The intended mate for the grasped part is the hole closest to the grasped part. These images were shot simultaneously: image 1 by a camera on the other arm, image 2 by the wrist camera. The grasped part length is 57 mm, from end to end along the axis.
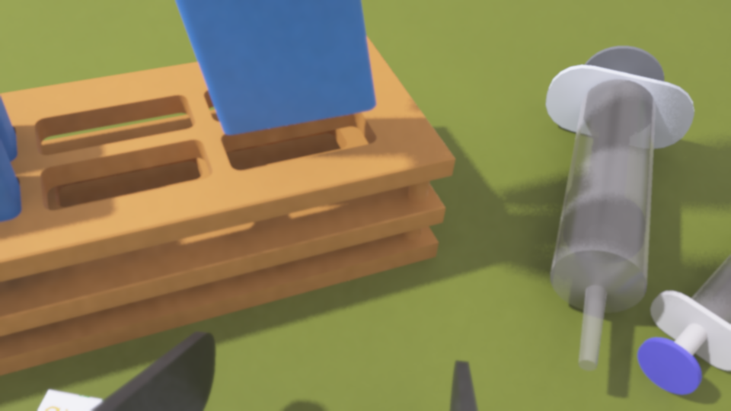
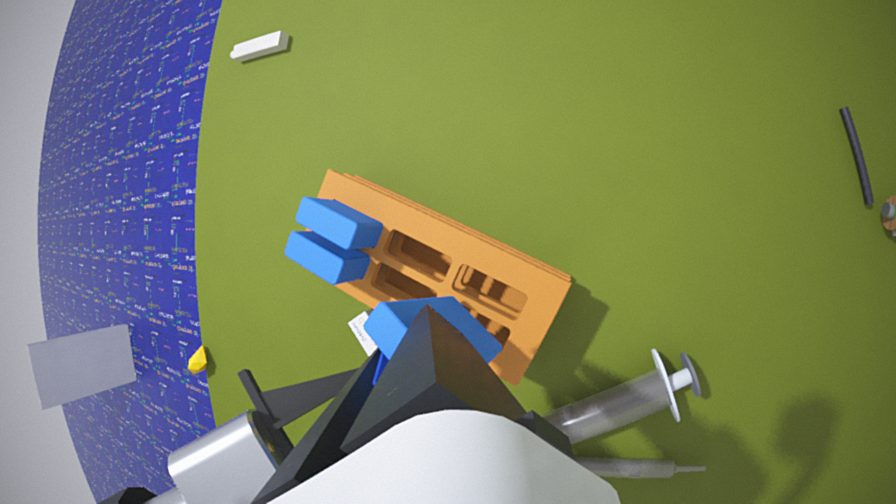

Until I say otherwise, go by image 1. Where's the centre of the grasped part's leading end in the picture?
(299, 106)
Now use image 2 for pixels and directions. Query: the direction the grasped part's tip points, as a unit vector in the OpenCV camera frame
[0.42, 0.06, 0.90]
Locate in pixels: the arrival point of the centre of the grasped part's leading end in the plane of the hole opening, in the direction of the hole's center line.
(473, 325)
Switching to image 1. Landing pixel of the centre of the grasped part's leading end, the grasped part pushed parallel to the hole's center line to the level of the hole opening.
(299, 137)
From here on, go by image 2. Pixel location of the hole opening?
(472, 325)
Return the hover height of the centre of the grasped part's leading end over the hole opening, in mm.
9.5 mm
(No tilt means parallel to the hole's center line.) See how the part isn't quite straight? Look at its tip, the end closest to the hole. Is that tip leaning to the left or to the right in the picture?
Right
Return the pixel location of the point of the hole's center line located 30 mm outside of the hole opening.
(455, 342)
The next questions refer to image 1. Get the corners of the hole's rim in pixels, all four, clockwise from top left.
(218, 134), (358, 107), (379, 141), (233, 172)
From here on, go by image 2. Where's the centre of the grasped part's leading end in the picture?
(468, 330)
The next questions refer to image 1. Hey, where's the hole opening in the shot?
(299, 138)
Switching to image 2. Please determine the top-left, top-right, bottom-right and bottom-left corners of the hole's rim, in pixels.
(446, 296), (512, 330), (499, 355), (434, 321)
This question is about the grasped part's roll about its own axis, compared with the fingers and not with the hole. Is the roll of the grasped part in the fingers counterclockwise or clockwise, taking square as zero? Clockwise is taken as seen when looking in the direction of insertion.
Counterclockwise
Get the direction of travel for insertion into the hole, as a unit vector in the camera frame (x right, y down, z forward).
[0.28, -0.05, 0.96]
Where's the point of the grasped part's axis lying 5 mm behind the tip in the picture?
(463, 331)
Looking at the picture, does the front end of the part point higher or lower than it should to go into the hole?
lower
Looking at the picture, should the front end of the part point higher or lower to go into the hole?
higher
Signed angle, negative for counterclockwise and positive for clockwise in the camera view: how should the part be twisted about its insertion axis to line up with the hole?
-15.2°
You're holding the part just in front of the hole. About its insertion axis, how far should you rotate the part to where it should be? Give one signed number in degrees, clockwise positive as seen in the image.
-15.2°
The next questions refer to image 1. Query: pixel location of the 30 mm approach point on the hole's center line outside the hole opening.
(298, 27)
